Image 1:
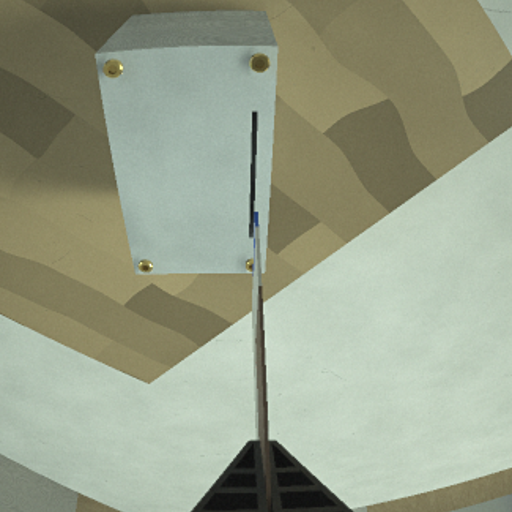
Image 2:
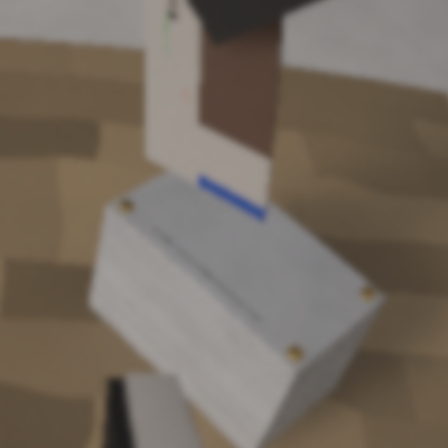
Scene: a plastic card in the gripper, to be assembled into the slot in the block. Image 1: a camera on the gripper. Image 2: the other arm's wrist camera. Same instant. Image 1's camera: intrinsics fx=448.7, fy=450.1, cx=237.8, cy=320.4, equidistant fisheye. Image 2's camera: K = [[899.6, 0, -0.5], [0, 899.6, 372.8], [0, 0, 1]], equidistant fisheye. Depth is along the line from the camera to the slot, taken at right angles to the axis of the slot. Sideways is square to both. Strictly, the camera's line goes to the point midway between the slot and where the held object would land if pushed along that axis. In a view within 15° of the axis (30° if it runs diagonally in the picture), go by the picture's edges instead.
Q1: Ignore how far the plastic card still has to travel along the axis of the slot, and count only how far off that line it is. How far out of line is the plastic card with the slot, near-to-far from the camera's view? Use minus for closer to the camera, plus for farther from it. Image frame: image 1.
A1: +11.8 mm

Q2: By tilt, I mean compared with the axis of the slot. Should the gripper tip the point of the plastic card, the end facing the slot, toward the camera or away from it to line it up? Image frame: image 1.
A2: Away from it

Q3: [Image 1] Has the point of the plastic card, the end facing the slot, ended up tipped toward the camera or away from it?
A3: Toward the camera

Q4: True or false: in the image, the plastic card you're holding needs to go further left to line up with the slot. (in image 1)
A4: False
